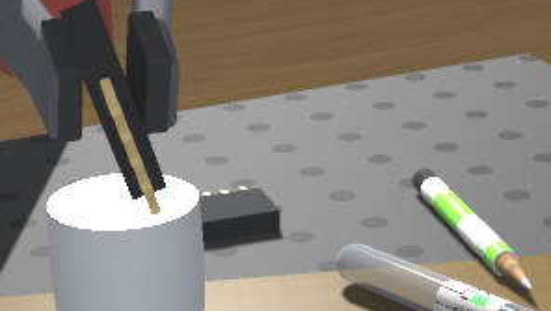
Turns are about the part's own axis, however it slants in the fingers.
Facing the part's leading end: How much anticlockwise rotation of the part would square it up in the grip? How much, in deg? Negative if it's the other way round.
-20
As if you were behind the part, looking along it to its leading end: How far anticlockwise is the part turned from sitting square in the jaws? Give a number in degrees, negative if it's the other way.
-20
